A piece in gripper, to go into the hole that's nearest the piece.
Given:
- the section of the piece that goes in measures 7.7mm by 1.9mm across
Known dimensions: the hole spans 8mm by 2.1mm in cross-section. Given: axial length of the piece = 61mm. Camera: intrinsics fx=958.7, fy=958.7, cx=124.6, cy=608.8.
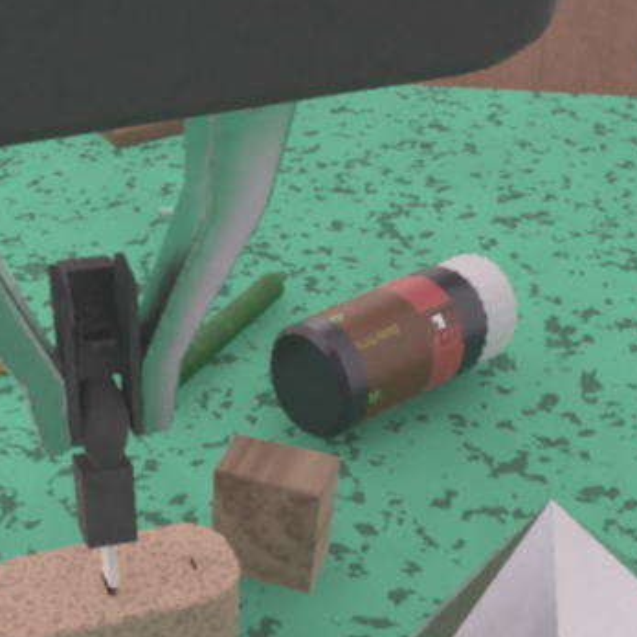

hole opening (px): (108, 581)
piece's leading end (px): (110, 579)
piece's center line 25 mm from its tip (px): (102, 463)
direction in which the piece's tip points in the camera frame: [0.06, 0.86, 0.51]
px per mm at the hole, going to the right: 4.9
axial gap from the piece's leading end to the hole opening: 3.1 mm
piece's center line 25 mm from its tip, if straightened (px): (101, 481)
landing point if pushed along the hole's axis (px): (112, 589)
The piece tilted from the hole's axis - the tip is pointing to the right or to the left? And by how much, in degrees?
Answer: 1° left
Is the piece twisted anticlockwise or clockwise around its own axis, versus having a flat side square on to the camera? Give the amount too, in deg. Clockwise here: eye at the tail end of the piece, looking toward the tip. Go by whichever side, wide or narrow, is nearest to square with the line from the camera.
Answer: 10° anticlockwise
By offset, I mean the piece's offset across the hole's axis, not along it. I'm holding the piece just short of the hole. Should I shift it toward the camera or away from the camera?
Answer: I should shift it away from the camera.
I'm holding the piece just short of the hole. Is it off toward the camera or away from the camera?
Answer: It's off toward the camera.
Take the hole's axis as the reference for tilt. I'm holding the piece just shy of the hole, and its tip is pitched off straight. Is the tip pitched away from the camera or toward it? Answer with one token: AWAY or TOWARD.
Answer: TOWARD
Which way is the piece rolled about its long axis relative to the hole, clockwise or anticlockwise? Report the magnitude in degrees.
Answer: 0°
